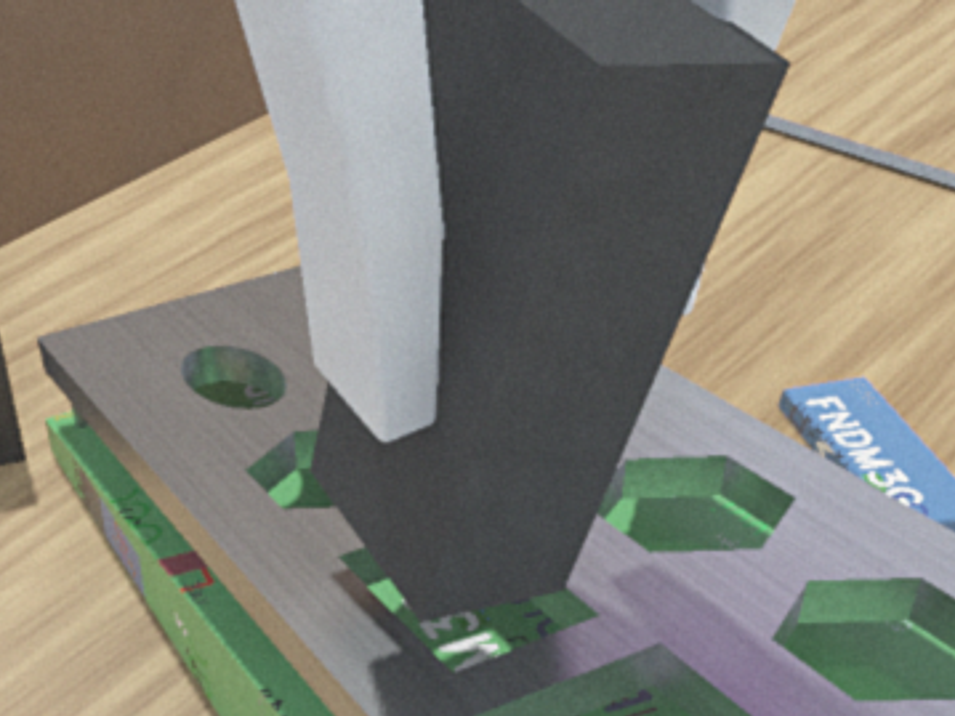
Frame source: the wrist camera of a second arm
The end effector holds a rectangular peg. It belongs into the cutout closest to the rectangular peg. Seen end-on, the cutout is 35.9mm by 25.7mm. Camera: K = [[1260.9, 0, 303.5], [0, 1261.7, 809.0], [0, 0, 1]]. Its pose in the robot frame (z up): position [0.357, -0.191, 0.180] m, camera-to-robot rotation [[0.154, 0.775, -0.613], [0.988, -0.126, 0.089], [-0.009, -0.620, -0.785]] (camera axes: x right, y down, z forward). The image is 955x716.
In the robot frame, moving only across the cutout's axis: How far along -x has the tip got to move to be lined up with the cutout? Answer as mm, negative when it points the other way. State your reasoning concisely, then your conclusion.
Move right ≈ 4.5 mm, along [0.23, 0.97, 0.08]
Move to the far side ≈ -0.8 mm, along [-0.96, 0.24, -0.12]
x: 4.5 × 0.23 + -0.8 × -0.96 = 1.8 mm
Final answer: -1.8

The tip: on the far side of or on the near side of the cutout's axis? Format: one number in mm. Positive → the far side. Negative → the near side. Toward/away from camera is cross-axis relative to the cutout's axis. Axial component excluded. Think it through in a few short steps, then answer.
Tip at (434, 529), cutout at (463, 584)
Gap along the axis ≈ 9.5 mm
Pushed straight in, it lands at (434, 582)
Its miss has a component of 2.8 px to the far side
Scale that way ≈ 3.65 px/mm
Offset = 2.8 / 3.65 = 0.8 mm
Final answer: 0.8

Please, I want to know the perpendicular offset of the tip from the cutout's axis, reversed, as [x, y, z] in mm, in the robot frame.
[1.8, 4.2, 0.4]

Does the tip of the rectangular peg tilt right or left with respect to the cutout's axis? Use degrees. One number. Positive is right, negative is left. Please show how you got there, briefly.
Tip at (434, 529)
50 mm back along its center line: (535, 202)
If it were straight, that would be at (432, 179)
The difference has a component of 102.9 px right
At about 8.22 px/mm, that's 102.9 / 8.22 = 12.5 mm
Its rear end leans asin(12.5 / 50) = 14° that way, so its tip points left
Final answer: -14

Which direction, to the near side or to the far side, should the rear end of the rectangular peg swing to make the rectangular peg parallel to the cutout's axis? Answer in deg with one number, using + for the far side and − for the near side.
5

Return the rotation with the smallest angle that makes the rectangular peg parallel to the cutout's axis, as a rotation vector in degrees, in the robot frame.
[13, -8, 1]

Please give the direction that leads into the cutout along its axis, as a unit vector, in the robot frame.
[0.14, 0.05, -0.99]

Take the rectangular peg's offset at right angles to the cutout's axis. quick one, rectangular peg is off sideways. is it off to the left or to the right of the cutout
to the left

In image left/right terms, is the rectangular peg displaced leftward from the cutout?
Yes
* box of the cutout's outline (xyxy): [337, 509, 600, 672]
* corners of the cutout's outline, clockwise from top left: (337, 556), (472, 509), (600, 615), (453, 672)
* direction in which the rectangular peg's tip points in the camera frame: [-0.17, 0.62, 0.76]
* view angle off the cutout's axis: 56 deg
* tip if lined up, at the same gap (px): (464, 531)
